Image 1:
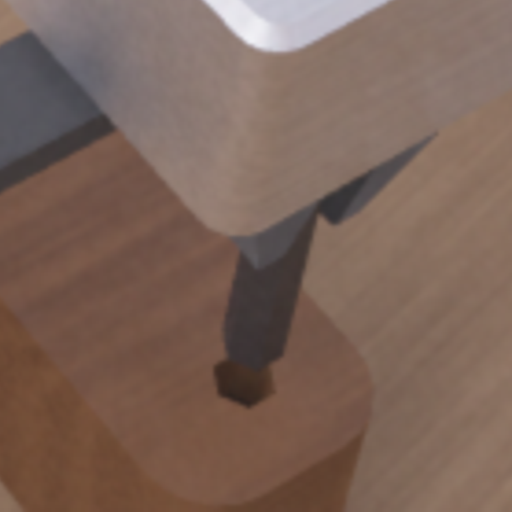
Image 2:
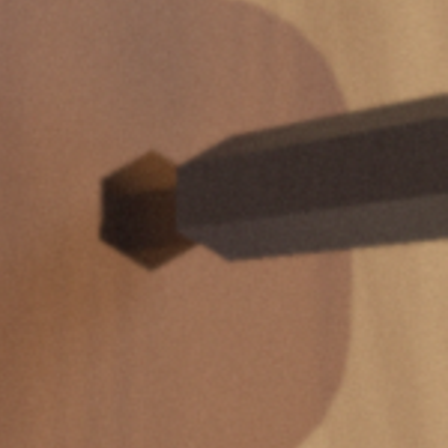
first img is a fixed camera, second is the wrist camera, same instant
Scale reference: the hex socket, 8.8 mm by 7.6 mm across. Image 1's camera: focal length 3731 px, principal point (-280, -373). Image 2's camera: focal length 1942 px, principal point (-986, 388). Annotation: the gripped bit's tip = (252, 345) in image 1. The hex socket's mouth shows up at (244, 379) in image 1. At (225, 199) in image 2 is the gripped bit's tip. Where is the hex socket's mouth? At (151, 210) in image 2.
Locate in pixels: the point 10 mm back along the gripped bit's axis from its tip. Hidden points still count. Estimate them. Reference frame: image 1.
(262, 301)
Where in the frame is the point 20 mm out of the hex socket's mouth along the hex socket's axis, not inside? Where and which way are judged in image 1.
(264, 292)
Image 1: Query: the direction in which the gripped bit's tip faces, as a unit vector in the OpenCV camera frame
[-0.03, 0.70, 0.72]
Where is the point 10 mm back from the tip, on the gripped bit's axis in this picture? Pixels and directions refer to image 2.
(331, 183)
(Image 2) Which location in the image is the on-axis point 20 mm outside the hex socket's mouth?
(356, 179)
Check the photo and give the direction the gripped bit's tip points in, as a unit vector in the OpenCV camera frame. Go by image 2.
[-0.04, 0.00, 1.00]
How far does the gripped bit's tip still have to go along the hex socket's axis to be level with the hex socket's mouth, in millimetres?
7.9 mm
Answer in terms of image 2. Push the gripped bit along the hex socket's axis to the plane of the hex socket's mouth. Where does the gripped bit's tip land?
(151, 210)
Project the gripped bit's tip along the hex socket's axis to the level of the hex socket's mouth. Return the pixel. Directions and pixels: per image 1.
(243, 379)
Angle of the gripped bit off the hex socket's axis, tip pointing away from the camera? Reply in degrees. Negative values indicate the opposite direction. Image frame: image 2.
0
